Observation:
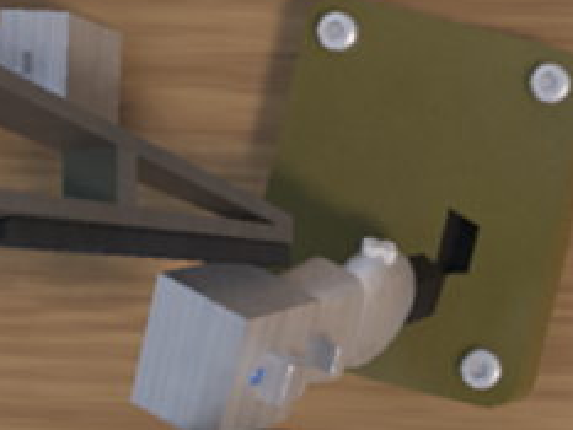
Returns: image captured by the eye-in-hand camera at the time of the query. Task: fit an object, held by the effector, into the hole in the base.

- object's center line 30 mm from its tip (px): (261, 339)

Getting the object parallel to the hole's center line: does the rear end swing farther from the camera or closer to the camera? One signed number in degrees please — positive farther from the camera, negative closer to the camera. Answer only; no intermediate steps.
-9

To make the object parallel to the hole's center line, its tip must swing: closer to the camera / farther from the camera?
farther
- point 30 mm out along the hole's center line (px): (353, 221)
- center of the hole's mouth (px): (457, 245)
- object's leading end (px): (428, 287)
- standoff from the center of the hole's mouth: 12 mm
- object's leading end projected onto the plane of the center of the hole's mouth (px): (464, 292)

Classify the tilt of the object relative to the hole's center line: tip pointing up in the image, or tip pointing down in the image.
up

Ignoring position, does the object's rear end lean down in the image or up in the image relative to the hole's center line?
down

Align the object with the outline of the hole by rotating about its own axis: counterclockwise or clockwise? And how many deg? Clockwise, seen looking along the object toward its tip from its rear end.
counterclockwise, 12°

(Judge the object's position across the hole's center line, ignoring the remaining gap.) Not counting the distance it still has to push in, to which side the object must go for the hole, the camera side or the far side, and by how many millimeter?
To the far side, 2 mm.

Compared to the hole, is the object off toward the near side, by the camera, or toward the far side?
Toward the near side, 2 mm.

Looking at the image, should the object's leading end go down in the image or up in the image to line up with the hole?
up
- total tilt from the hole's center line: 18°
